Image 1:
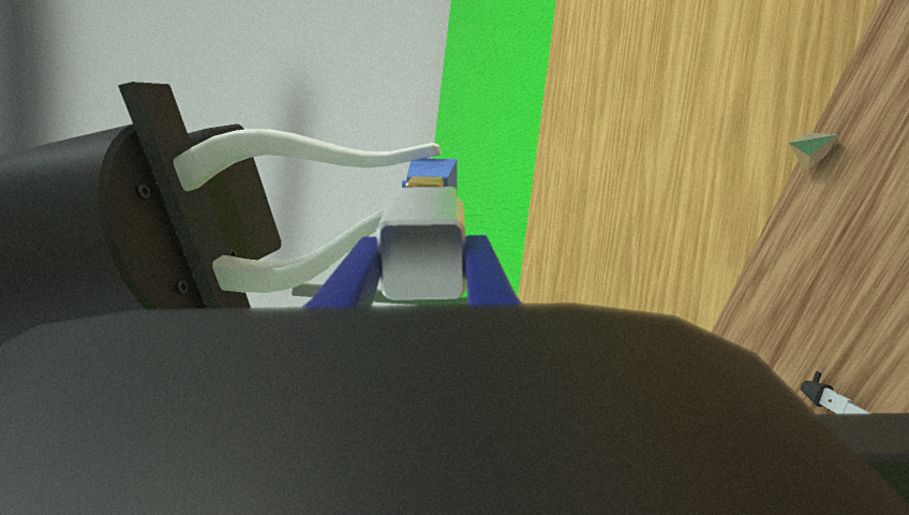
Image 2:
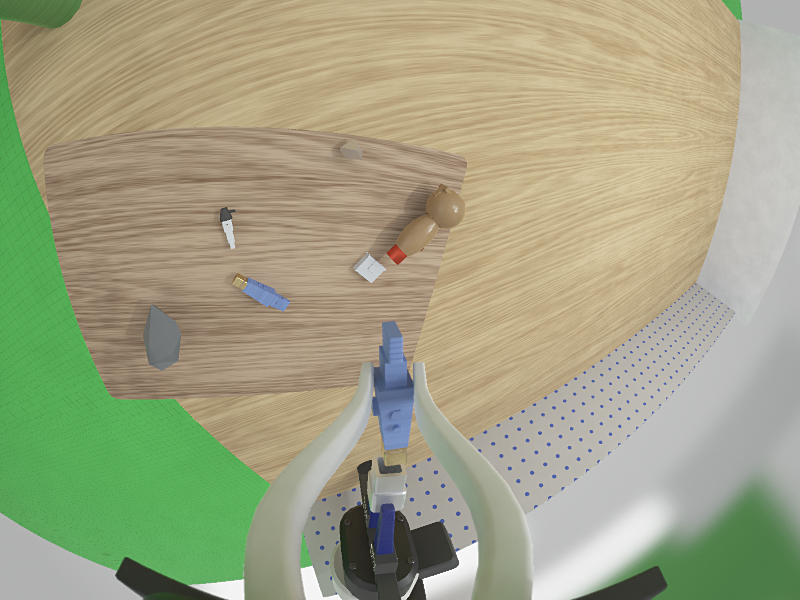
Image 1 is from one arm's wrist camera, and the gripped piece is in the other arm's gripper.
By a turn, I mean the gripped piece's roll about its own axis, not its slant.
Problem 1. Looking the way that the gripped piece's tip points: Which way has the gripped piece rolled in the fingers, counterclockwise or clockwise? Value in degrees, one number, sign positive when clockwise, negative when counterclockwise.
-12
